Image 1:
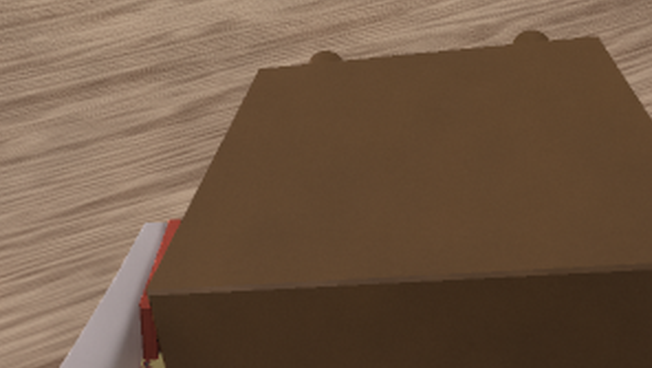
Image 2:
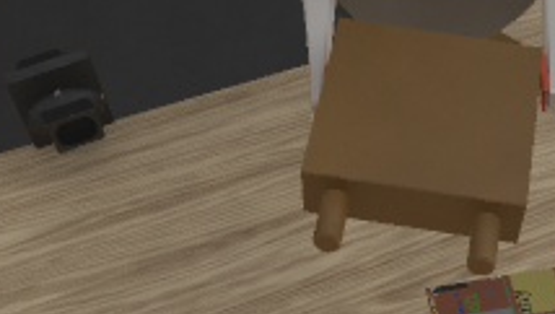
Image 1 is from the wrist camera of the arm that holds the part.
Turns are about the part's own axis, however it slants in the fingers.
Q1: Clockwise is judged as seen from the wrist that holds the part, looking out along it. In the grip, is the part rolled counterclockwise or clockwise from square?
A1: Counterclockwise
